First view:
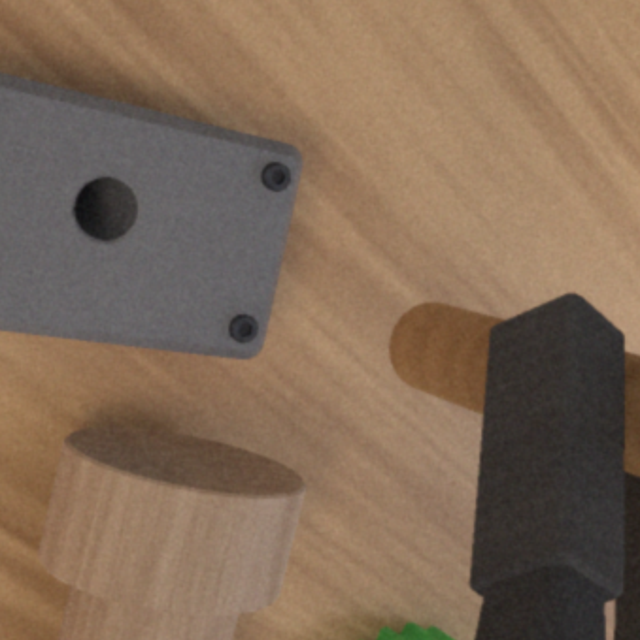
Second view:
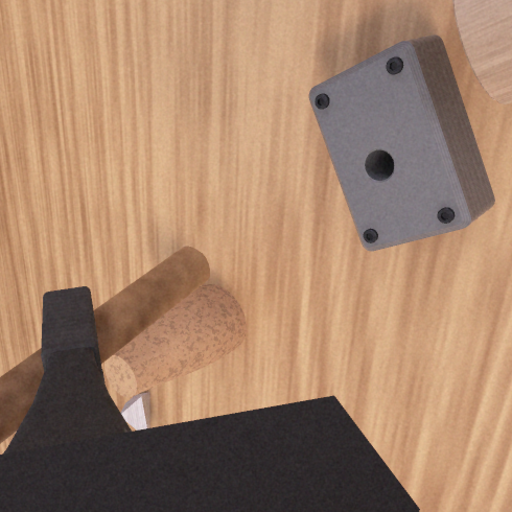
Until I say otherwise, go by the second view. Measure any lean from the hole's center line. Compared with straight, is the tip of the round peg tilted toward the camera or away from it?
The tip is tilted 5° toward the camera.
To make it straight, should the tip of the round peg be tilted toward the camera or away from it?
The tip should be tilted 5° away from the camera.
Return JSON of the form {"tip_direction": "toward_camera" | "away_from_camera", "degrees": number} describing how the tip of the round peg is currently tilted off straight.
{"tip_direction": "toward_camera", "degrees": 5}
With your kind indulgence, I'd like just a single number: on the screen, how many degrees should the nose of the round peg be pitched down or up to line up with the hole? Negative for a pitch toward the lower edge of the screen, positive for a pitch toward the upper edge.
-8°
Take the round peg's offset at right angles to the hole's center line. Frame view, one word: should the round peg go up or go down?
up
